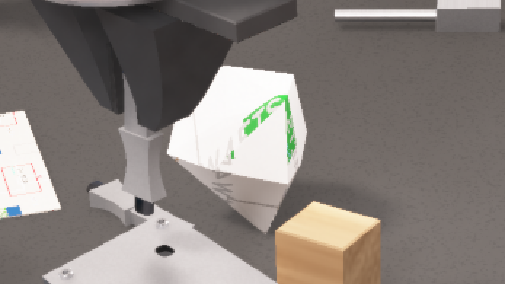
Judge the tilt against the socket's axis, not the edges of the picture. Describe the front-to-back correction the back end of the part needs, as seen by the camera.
Leaning toward the camera

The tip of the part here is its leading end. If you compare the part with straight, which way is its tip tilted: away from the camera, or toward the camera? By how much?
Toward the camera, 4 degrees

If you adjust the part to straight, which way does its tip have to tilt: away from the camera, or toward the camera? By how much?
Away from the camera, 4 degrees

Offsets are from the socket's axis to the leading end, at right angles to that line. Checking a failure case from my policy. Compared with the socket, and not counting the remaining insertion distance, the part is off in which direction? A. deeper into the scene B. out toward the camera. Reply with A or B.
A

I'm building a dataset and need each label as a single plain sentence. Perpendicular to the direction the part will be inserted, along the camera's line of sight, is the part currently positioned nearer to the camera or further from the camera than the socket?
It is positioned further from the camera.

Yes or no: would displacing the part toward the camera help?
Yes

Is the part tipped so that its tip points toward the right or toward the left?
Its tip points toward the left.

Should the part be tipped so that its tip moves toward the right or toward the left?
Its tip should move toward the right.

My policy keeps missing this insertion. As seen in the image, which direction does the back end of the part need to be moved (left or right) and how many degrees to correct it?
Left, 9 degrees

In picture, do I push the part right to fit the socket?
Yes

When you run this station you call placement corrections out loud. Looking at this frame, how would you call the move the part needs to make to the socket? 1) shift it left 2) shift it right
2
